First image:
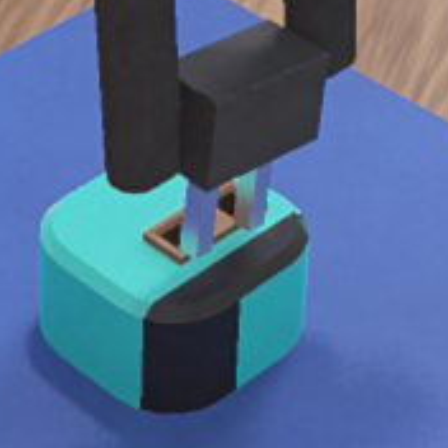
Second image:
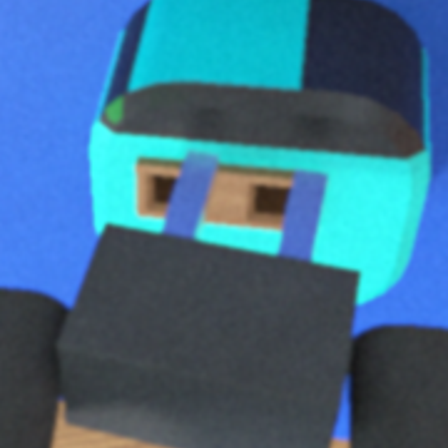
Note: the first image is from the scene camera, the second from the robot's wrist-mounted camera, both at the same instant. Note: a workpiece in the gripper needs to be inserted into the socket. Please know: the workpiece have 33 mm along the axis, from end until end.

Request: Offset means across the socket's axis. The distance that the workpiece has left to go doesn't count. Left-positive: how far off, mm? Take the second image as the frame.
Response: -3.3 mm
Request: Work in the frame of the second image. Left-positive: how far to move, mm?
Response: 3.3 mm
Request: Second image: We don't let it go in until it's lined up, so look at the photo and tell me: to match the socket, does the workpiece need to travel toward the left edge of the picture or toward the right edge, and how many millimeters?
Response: Toward the left edge, 3.3 mm
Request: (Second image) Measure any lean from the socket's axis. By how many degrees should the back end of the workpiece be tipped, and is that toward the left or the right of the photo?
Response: 5°, toward the right.
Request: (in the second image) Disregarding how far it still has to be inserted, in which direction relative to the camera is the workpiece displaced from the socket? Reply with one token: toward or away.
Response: toward
